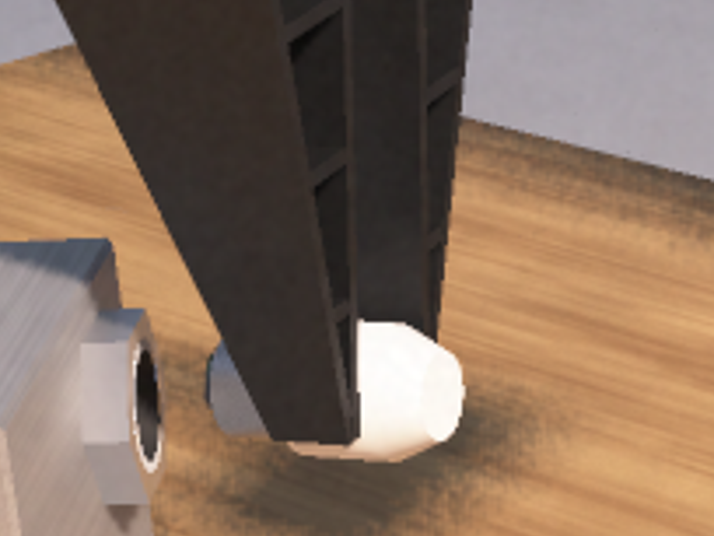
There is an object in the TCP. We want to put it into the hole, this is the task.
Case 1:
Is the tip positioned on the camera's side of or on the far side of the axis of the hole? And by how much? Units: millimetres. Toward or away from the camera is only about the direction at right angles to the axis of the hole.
Unclear from this view: somewhere between 5.0 mm to the camera's side and 5.0 mm to the far side. I'd look again from closer, or from another side.
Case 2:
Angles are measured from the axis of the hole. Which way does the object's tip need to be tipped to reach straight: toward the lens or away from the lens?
Toward the lens, by 20°.
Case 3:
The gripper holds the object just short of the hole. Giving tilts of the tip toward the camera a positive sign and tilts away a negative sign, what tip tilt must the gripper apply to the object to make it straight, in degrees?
+20°
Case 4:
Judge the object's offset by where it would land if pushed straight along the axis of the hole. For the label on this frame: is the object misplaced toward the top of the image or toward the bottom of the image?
Top
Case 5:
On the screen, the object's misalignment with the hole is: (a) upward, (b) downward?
(a) upward
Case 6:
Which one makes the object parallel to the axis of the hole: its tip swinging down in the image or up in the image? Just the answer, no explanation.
down
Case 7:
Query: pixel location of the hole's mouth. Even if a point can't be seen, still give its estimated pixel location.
(147, 405)
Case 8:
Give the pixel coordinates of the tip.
(224, 381)
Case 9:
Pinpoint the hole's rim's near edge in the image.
(135, 406)
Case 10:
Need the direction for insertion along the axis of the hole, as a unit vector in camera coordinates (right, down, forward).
[-1.00, 0.03, 0.08]
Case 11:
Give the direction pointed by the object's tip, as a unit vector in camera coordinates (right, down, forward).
[-0.91, -0.10, 0.40]
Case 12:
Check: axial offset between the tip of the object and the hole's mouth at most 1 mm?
no
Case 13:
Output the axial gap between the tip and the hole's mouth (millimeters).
10.6 mm
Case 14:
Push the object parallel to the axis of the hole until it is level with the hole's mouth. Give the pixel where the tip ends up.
(151, 384)
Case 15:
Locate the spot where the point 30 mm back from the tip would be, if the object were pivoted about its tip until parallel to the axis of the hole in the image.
(432, 372)
